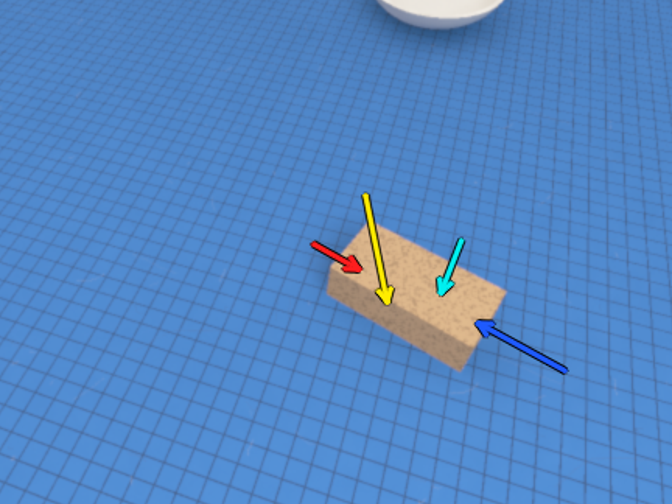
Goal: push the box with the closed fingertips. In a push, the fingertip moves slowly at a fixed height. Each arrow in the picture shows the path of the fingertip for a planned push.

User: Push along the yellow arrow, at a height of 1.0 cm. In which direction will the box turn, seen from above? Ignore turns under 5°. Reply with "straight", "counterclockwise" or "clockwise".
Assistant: counterclockwise
